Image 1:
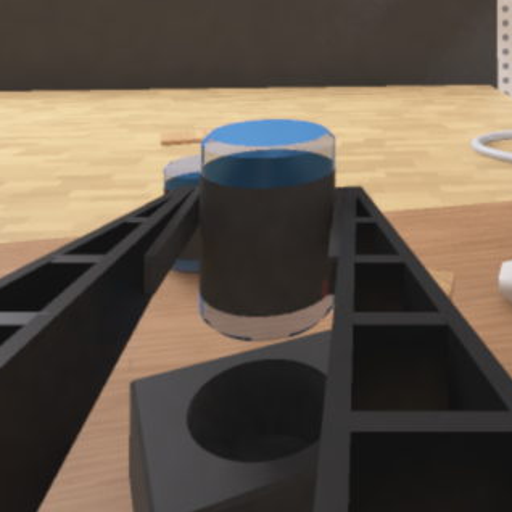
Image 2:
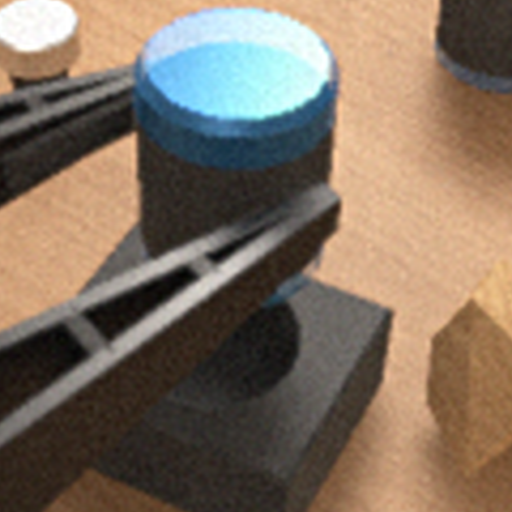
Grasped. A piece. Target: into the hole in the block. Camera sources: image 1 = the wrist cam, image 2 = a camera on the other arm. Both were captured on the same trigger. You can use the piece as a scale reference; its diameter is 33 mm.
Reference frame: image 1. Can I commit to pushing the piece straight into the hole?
Not yet. Move the piece 5.0 mm to the near side. Then slide it straight in.
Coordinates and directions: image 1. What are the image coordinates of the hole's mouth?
[264, 404]
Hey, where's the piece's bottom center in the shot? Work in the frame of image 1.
[268, 307]
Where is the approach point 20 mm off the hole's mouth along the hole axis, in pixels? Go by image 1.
[264, 318]
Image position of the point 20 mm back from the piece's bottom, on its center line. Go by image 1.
[268, 225]
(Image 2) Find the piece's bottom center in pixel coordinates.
[232, 249]
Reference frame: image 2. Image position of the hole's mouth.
[208, 334]
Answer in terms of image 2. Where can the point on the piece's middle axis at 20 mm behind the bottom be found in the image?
[234, 167]
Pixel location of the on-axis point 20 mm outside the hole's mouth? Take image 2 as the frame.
[209, 260]
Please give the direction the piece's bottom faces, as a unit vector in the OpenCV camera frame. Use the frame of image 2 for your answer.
[0.01, 0.65, 0.76]
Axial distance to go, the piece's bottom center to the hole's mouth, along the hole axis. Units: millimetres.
19.8 mm
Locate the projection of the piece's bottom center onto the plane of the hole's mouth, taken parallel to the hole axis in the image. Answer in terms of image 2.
[230, 322]
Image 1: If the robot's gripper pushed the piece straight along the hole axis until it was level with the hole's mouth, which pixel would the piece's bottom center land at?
[267, 390]
